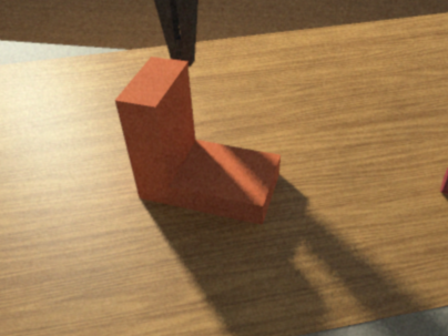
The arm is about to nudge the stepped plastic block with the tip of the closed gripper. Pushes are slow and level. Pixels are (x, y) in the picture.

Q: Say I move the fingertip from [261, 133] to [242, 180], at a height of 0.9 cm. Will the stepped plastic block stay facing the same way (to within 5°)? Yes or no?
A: No
